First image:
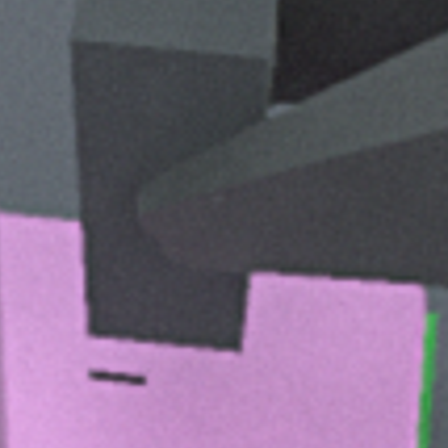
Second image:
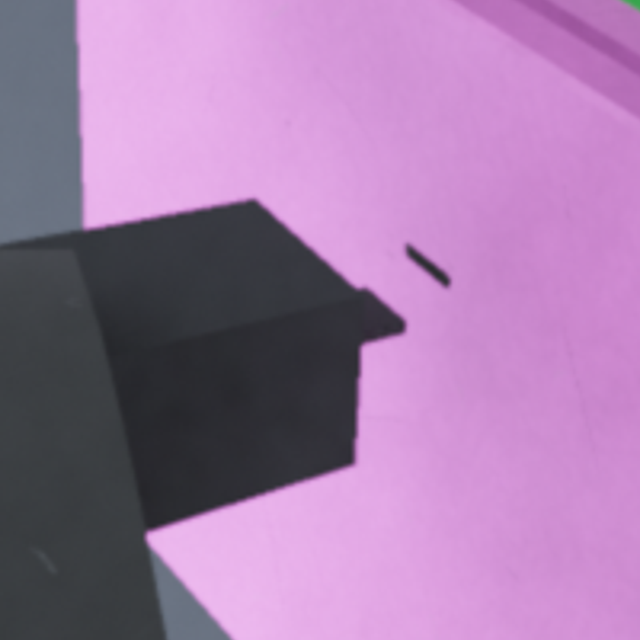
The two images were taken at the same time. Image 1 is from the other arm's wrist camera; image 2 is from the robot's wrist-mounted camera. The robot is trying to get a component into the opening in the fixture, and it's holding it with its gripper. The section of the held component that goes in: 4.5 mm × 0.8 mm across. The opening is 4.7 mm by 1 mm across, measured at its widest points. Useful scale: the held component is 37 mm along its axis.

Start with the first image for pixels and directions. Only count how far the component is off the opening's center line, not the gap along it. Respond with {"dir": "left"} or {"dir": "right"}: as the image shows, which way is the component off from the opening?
{"dir": "right"}
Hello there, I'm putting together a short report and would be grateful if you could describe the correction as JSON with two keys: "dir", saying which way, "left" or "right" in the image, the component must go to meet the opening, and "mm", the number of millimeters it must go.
{"dir": "left", "mm": 4.1}
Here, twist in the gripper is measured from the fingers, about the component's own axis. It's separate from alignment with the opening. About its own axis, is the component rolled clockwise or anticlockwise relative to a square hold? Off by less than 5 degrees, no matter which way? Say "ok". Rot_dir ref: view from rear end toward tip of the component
ok
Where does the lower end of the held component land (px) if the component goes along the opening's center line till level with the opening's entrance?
(168, 377)
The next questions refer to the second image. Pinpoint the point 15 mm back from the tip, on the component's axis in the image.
(134, 373)
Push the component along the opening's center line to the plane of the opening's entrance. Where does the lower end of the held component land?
(467, 287)
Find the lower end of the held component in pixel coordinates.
(386, 309)
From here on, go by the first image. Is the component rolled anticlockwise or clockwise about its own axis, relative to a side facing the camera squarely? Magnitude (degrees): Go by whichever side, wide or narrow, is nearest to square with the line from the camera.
Clockwise, 6 degrees
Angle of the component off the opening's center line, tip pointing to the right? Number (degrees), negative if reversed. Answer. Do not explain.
+1
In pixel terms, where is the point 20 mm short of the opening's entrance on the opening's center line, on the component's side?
(123, 209)
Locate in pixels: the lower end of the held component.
(171, 335)
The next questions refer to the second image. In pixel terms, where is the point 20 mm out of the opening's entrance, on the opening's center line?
(108, 351)
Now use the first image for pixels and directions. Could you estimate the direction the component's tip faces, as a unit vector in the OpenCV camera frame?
[0.00, 0.70, 0.71]
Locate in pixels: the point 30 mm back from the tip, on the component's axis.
(177, 61)
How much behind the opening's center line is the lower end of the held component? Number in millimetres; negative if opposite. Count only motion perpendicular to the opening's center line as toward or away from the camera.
+0.3
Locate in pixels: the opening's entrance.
(117, 377)
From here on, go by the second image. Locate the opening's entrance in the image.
(427, 265)
